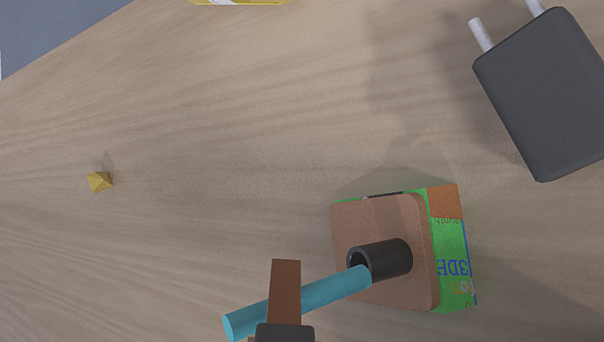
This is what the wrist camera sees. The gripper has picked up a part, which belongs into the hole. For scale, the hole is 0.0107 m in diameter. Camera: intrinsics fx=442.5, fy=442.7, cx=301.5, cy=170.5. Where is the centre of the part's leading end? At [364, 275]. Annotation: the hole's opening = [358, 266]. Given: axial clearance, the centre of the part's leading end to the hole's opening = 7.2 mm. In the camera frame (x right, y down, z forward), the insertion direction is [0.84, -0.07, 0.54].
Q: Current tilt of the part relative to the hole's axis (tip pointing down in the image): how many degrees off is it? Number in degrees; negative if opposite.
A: -5
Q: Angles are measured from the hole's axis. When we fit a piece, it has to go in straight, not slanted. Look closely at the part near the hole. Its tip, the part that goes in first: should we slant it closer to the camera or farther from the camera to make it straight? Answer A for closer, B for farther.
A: B
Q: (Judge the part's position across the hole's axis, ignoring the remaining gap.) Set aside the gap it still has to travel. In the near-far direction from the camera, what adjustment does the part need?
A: Move it farther from the camera.
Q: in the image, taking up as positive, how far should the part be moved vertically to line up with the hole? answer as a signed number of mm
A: +3.9 mm
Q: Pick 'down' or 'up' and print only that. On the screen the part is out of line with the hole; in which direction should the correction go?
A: up
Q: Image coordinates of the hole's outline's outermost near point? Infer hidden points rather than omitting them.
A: [367, 263]
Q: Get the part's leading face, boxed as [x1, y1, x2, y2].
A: [356, 264, 371, 287]
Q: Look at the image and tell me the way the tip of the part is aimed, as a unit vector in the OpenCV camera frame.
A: [0.85, -0.19, 0.48]
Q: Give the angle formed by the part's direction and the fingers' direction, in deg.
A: 59°
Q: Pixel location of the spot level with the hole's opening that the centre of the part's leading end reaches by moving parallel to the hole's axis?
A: [379, 272]
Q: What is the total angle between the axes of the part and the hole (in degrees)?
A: 8°
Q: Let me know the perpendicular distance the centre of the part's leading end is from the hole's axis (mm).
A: 11.5 mm
